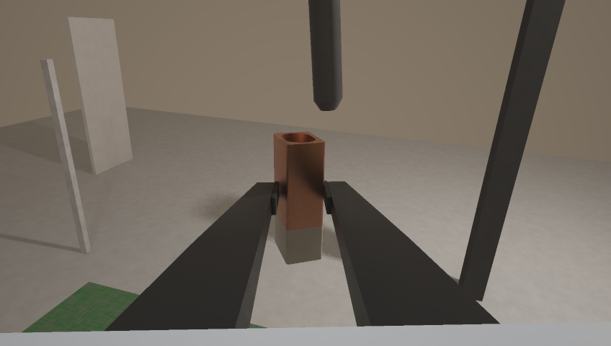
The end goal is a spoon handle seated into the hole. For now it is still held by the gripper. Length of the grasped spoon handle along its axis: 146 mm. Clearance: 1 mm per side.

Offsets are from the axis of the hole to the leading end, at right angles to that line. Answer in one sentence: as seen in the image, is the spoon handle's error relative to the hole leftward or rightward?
Its error is rightward.
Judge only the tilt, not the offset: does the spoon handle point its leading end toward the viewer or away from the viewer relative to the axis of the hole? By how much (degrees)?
away, 1.5°
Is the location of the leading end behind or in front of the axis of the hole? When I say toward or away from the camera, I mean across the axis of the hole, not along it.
behind
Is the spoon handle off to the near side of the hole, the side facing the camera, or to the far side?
far
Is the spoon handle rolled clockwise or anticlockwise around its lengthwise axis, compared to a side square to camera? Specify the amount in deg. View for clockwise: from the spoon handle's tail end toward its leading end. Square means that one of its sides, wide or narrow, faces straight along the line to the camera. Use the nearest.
clockwise, 15.0°
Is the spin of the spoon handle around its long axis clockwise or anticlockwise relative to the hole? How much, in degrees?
clockwise, 36.0°
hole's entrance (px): (298, 137)
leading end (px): (328, 108)
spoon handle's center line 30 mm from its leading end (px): (325, 30)
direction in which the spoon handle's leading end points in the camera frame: [0.06, 0.94, 0.34]
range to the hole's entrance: 15.3 cm
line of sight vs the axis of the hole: 77.7°
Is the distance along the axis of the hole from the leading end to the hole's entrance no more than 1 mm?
no
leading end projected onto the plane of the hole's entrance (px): (327, 136)
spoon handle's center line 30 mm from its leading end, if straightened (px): (331, 30)
